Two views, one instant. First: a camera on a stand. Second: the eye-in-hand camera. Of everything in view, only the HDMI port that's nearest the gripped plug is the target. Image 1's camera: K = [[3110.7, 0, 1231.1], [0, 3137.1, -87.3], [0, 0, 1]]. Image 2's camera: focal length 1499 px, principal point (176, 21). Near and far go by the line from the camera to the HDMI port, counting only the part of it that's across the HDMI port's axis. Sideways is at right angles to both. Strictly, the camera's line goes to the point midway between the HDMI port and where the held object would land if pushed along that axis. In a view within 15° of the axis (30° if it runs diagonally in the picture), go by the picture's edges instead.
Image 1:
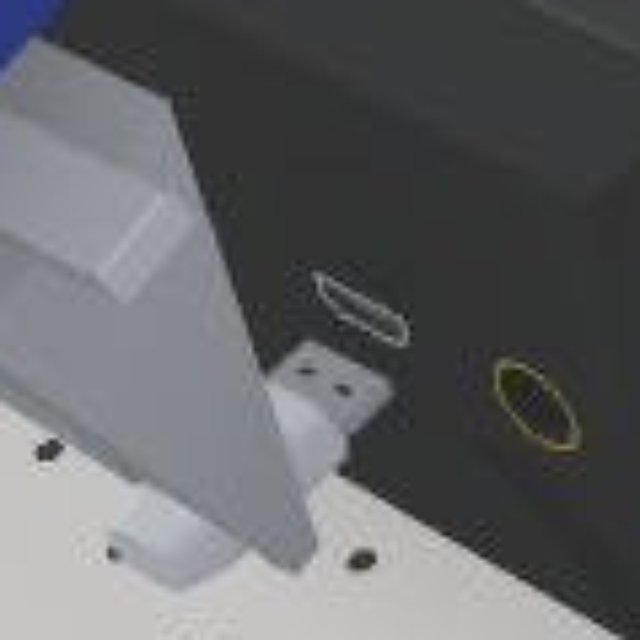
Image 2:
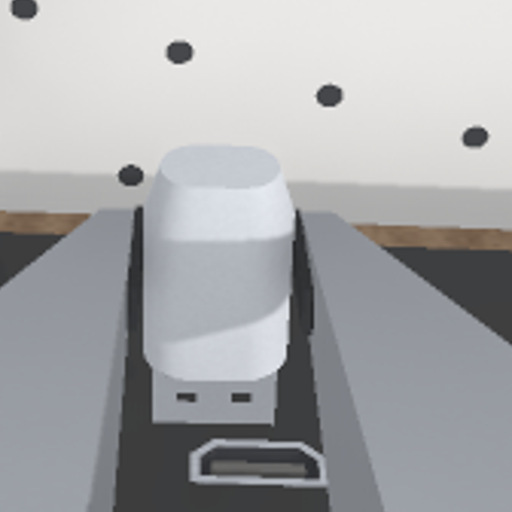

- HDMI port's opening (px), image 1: (363, 312)
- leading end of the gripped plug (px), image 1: (353, 371)
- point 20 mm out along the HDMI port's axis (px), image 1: (246, 412)
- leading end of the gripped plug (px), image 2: (213, 410)
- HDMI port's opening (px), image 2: (259, 462)
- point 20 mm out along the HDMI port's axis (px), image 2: (271, 335)
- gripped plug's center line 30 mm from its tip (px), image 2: (219, 203)
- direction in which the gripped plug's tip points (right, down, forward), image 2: [-0.01, 0.86, 0.50]
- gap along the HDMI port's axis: 7.7 mm
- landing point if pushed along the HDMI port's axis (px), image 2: (209, 457)
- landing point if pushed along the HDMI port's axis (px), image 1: (396, 333)

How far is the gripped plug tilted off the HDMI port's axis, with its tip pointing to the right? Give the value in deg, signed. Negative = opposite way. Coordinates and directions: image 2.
1.8

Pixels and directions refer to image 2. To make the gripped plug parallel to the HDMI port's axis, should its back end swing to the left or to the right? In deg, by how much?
right, 1.8 degrees
